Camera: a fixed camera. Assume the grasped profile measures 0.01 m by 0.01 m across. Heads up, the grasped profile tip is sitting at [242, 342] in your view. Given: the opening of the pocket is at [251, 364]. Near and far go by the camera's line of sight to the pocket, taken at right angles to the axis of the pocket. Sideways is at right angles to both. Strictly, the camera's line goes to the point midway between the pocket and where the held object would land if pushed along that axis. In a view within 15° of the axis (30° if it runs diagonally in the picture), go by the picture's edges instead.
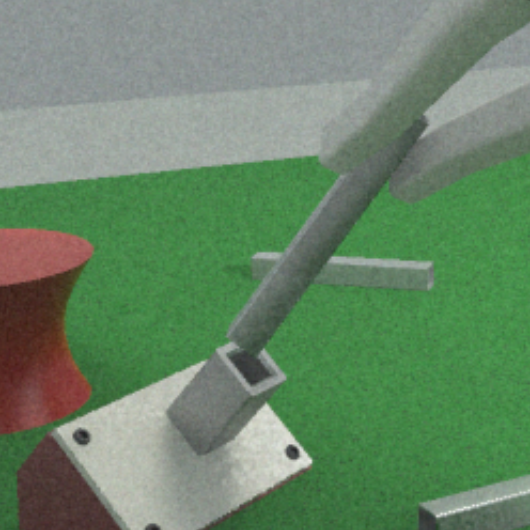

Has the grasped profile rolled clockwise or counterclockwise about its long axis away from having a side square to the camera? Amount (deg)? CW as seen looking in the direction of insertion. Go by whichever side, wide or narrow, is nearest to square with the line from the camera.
Counterclockwise, 6 degrees
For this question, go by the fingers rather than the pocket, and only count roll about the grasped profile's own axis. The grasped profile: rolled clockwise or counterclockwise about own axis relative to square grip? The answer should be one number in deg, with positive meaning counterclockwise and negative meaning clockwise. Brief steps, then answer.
Across its tip, its midline runs from [227, 331] to [257, 352]
Square in the fingers, that would run from [227, 334] to [257, 349]
So it's rolled about 21° clockwise
Final answer: -21
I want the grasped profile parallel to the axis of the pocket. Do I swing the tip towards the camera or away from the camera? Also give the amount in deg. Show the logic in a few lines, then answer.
If it were straight, the grasped profile would be seen about 52° from end-on
It's seen about 73° from end-on
Its tail end leans 73 - 52 = 21° away from the camera, so its tip points towards the camera
Final answer: Away, 21 degrees
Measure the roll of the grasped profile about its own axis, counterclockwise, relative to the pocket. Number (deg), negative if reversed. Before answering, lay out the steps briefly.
Across its tip, its midline runs from [227, 331] to [257, 352]
Matched to the pocket, that would run from [229, 330] to [255, 354]
So it's rolled about 25° counterclockwise
Final answer: +25
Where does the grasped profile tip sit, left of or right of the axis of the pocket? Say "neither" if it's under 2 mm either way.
Left
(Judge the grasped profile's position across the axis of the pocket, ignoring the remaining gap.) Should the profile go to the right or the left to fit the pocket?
It should go to the right.
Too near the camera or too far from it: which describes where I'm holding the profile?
Too near the camera.
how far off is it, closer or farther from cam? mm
closer, 18.4 mm
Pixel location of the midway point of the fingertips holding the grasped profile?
[370, 164]
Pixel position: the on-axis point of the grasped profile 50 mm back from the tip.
[352, 193]
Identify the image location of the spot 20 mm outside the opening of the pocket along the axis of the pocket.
[289, 320]
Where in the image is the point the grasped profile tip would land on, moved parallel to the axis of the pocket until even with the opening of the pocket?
[207, 383]
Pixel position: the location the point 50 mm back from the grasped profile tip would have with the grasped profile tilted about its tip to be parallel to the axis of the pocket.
[344, 220]
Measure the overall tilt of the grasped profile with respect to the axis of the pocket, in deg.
21 degrees
